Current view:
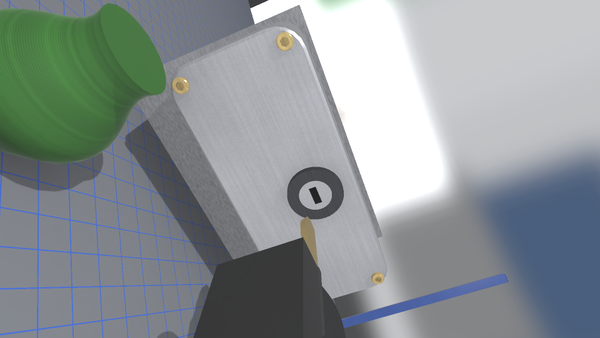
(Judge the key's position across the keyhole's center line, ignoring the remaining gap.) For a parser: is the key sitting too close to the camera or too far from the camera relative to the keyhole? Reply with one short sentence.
It is too far from the camera.

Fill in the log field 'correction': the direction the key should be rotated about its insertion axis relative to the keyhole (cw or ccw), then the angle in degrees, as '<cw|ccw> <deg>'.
cw 11

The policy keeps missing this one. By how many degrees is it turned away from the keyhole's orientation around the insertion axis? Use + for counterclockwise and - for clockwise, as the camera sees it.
11°

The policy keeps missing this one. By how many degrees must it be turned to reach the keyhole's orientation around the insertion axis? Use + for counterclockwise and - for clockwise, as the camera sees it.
-11°

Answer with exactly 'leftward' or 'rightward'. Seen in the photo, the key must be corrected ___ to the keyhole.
rightward

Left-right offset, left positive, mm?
3.6 mm

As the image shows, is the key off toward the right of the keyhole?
No
